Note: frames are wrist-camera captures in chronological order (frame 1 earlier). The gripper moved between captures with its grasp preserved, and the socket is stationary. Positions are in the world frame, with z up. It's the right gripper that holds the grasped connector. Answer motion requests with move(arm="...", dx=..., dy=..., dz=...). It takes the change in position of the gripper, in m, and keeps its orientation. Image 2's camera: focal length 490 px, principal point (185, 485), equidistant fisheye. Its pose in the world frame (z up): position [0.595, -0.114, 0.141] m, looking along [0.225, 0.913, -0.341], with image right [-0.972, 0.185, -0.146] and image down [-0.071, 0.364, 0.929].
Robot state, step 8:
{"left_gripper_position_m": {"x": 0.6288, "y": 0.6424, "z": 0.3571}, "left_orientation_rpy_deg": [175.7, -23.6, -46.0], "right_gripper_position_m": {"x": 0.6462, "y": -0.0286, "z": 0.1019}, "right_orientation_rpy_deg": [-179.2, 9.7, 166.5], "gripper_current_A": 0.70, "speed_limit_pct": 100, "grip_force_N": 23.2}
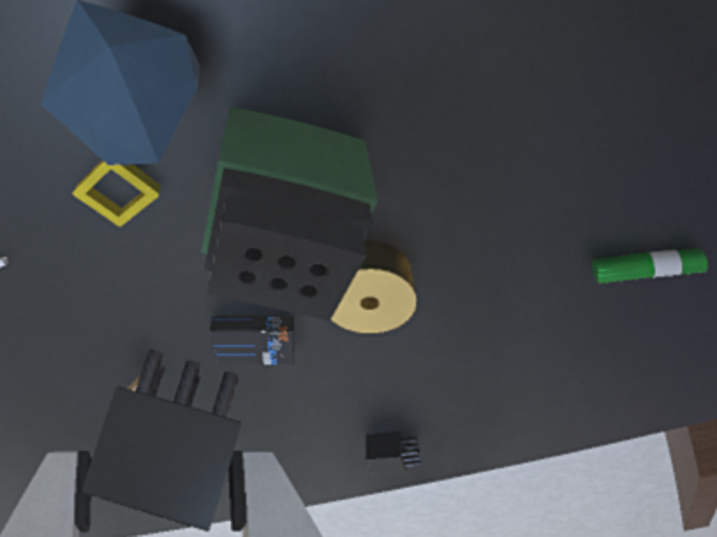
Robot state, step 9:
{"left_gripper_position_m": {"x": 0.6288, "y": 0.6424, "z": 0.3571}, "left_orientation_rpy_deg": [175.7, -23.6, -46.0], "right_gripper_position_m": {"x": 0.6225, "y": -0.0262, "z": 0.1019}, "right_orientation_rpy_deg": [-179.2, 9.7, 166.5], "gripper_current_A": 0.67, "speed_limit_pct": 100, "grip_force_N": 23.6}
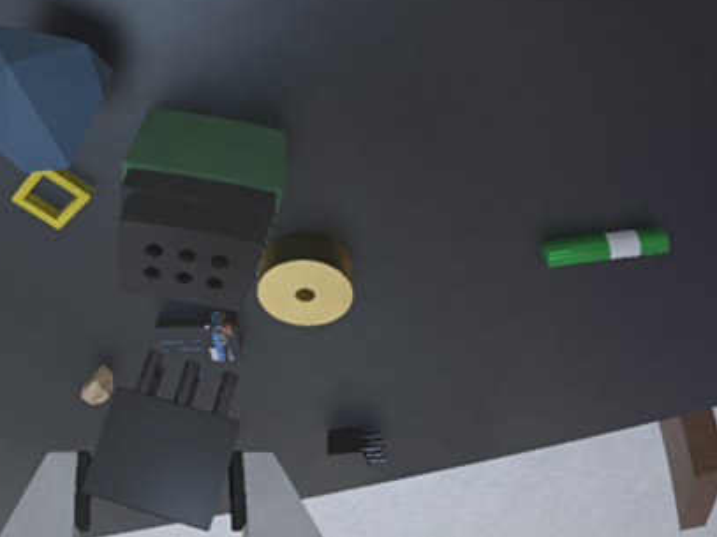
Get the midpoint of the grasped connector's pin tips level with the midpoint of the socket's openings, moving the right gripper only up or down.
move(arm="right", dx=0.0000, dy=0.0000, dz=-0.0306)

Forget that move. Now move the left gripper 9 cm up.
move(arm="left", dx=0.0000, dy=0.0000, dz=0.0900)

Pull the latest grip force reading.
23.6 N
